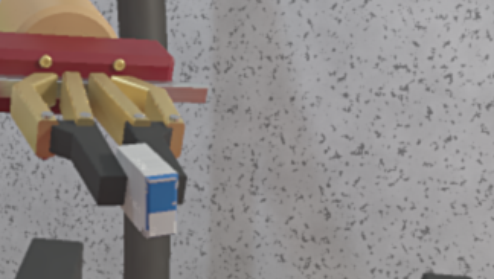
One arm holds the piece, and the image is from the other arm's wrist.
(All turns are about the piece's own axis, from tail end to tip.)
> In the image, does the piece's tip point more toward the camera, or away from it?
toward
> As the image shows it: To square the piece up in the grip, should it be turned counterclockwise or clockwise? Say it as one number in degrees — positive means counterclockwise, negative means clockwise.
-6
